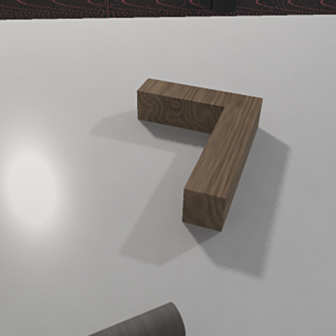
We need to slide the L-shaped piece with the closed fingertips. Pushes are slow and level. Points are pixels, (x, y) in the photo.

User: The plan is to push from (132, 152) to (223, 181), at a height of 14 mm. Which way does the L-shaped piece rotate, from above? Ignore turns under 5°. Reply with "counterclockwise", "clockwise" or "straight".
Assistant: counterclockwise

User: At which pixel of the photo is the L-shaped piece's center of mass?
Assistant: (210, 133)
